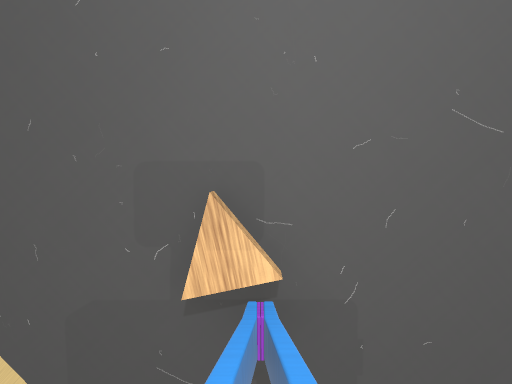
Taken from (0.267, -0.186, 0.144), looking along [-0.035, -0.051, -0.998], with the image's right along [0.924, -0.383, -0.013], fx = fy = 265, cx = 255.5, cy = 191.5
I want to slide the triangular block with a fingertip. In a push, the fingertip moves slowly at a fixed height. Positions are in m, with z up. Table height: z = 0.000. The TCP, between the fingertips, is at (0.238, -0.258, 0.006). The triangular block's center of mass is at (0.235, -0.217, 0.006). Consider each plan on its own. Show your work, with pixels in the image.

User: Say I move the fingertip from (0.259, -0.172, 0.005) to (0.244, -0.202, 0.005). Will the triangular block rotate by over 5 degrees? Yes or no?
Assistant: Center of mass: (226, 254)
Path: (235, 157) to (229, 221)
The line of the push goes through the center of mass.
The fingertip meets that side 45° from head-on, so it slides along it, and the force ends up right of the center of mass.
That turns it counterclockwise.
Answer: Yes

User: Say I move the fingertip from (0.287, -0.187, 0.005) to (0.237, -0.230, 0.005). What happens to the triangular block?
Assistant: Center of mass: (226, 254)
Path: (294, 163) to (237, 273)
Looking along the push, its line passes 0.010 m left of the center of mass.
Pushing on the left turns it clockwise.
Answer: It slides, and turns clockwise by about 40° (seen from above).

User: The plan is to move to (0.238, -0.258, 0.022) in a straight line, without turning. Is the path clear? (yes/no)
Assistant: Path of the gripper's tip: (260, 321) to (260, 339)
Height above the table: 0.006 m to 0.022 m
Nothing is in the way.
Answer: yes

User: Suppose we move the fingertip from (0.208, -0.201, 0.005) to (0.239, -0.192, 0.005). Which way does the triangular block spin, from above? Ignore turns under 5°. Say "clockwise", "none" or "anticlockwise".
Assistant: Center of mass: (226, 254)
Path: (168, 244) to (213, 206)
Looking along the push, its line passes 0.024 m left of the center of mass.
Pushing on the left turns it clockwise.
Answer: clockwise

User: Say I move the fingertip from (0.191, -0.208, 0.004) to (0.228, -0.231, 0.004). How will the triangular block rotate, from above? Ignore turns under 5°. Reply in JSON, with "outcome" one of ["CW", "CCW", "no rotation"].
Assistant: Center of mass: (226, 254)
Path: (144, 267) to (225, 281)
Looking along the push, its line passes 0.016 m right of the center of mass.
Pushing on the right turns it counterclockwise.
Answer: {"outcome": "CCW"}

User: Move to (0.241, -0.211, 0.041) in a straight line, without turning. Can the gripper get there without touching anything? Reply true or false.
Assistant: Path of the gripper's tip: (260, 321) to (221, 259)
Height above the table: 0.006 m to 0.041 m
Nothing is in the way.
Answer: true

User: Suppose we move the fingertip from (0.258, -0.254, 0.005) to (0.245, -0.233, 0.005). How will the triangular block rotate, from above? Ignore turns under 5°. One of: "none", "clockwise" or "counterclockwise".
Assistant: Center of mass: (226, 254)
Path: (292, 299) to (253, 273)
The line of the push goes through the center of mass.
The fingertip meets that side 44° from head-on, so it slides along it, and the force ends up right of the center of mass.
That turns it counterclockwise.
Answer: counterclockwise
